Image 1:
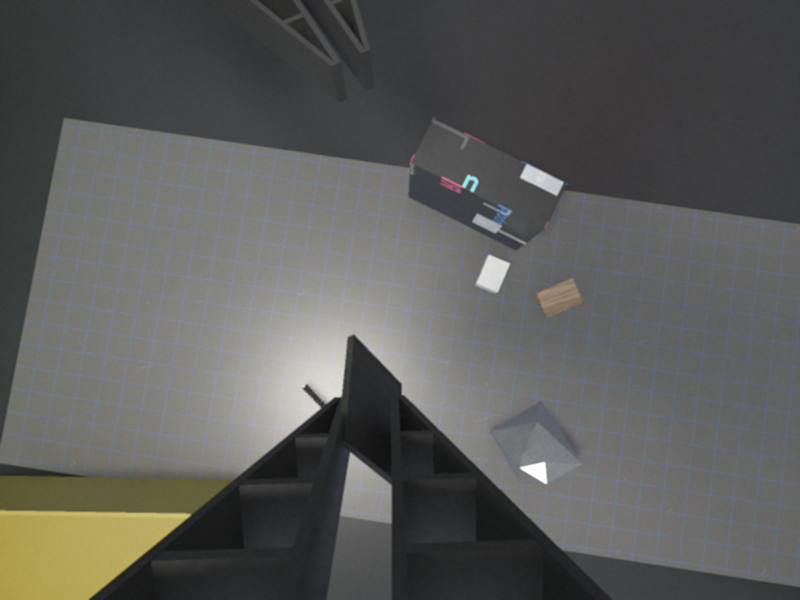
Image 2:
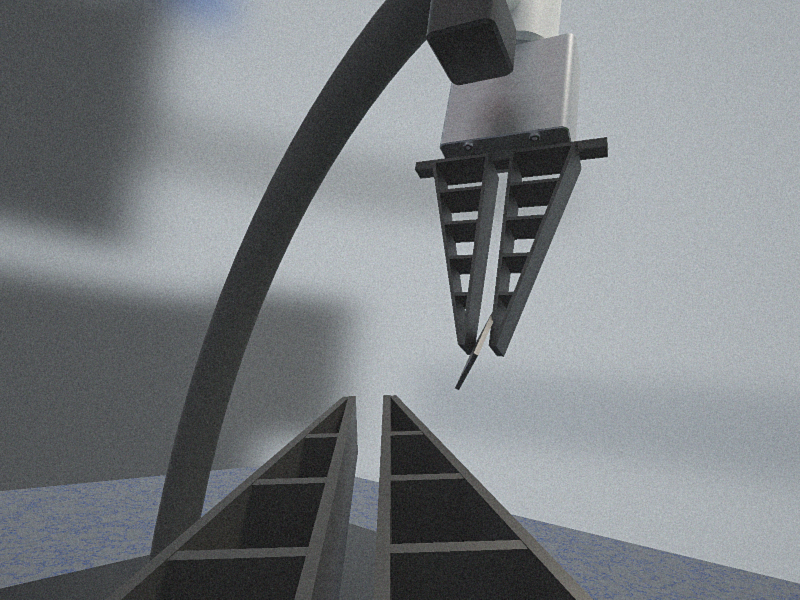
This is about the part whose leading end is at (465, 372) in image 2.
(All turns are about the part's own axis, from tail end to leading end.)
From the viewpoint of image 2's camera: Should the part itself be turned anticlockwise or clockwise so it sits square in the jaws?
anticlockwise
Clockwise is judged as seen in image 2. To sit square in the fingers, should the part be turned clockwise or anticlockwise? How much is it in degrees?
anticlockwise, 31°
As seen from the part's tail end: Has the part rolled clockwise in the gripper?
no
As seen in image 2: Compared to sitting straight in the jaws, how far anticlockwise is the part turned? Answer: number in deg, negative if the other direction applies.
-31
